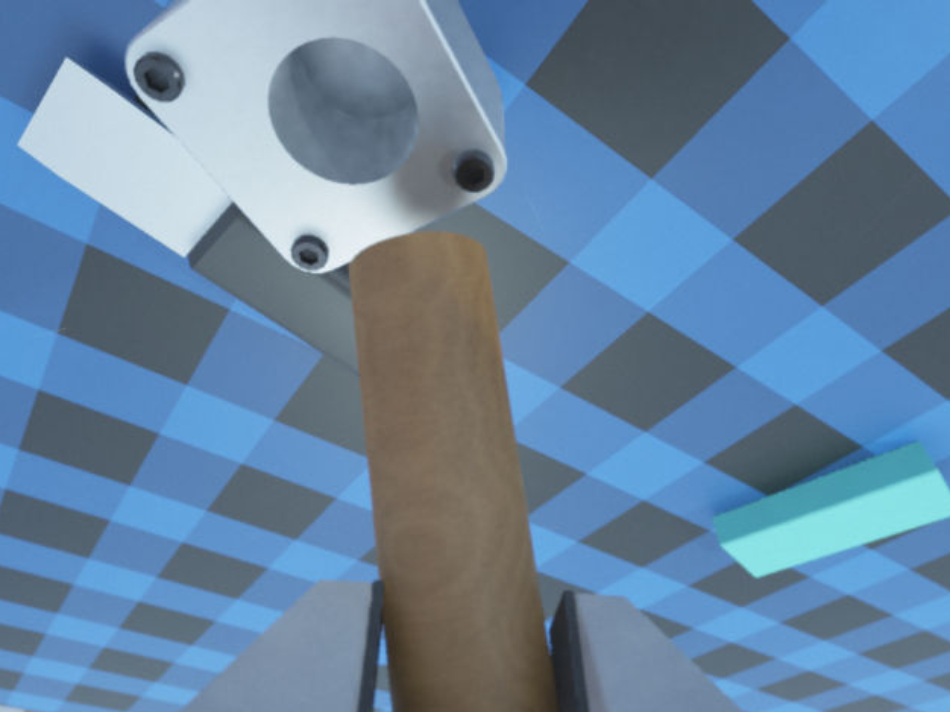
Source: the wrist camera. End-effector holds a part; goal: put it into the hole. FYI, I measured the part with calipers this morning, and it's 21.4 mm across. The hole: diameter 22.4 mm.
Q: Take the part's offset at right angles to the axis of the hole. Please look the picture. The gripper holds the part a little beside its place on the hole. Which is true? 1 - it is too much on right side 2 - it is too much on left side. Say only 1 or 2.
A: 1
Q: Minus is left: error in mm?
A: 15.3 mm
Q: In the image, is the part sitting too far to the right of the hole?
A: Yes
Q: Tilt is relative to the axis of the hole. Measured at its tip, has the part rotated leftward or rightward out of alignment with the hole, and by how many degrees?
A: Leftward, 16°
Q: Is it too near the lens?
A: No
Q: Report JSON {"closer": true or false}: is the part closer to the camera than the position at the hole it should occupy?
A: {"closer": false}
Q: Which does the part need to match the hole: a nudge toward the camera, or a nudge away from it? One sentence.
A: It needs a nudge toward the camera.
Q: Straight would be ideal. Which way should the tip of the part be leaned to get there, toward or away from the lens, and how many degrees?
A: Away from the lens, 27°
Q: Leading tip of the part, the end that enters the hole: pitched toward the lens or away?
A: Toward the lens
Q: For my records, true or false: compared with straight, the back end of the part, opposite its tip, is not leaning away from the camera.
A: False
